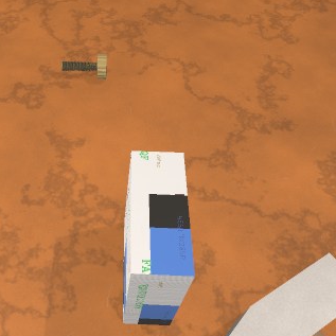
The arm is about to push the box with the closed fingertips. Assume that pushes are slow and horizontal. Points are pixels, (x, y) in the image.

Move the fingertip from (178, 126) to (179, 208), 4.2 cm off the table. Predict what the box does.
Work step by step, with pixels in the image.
In the image, it goes mostly down.
The center of mass is at (151, 242). Projected to the push's height, it's at (153, 235).
The push's line passes right of the center of mass.
Pushing down, right of the center of mass, turns it clockwise.
Answer: It slides, and turns clockwise by about 5° (seen from above).
